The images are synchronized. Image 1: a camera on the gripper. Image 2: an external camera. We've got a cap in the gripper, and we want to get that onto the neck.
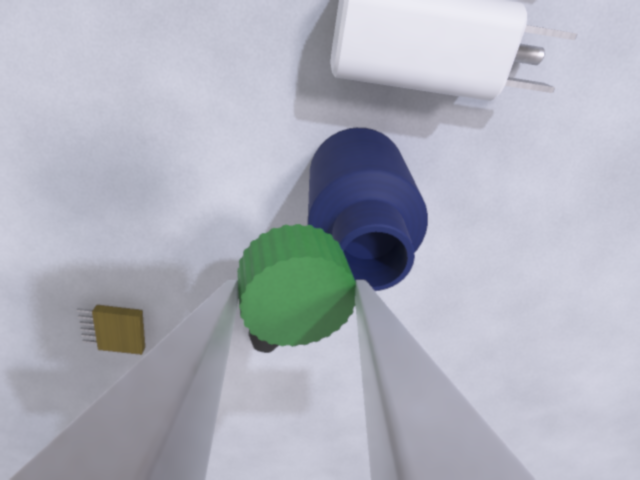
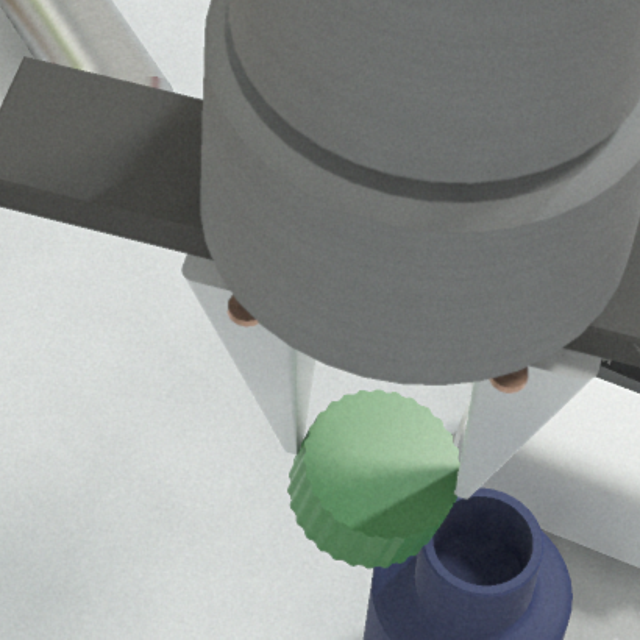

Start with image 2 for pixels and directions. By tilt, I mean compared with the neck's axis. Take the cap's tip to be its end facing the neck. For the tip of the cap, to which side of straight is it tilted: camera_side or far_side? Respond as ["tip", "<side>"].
["tip", "far_side"]
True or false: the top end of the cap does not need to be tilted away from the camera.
False
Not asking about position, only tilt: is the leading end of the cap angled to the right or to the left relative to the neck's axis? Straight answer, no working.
Left
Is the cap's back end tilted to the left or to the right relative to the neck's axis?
Right
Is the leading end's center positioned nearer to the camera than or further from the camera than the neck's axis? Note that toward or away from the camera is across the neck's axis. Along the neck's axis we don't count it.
Further
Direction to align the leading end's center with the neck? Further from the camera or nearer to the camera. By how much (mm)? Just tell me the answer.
1.9 mm nearer
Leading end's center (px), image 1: (292, 269)
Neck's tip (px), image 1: (374, 260)
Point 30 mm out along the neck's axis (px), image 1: (394, 354)
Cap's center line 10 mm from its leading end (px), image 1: (298, 298)
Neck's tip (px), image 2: (483, 540)
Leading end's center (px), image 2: (365, 493)
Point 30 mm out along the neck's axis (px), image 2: (505, 441)
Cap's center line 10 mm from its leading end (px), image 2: (380, 468)
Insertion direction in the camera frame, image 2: [-0.05, 0.59, 0.81]
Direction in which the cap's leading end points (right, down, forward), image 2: [-0.21, 0.49, 0.85]
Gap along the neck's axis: 4.3 mm
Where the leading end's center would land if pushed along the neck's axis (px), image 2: (363, 507)
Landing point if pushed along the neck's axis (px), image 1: (292, 259)
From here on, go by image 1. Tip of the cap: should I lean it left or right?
Right.
